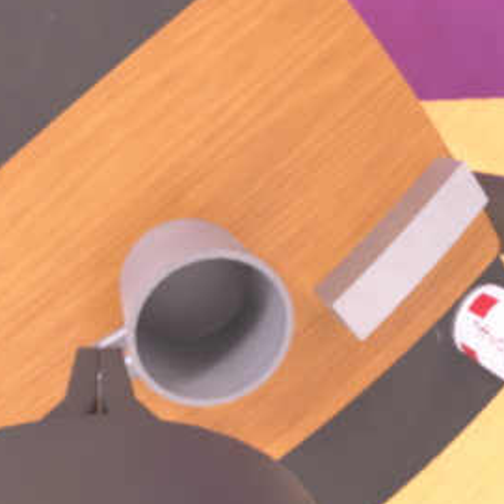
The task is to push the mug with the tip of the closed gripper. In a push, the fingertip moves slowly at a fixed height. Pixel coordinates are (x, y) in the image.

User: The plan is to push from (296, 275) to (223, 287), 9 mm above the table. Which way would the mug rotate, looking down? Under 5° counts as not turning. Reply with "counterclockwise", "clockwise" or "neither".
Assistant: neither
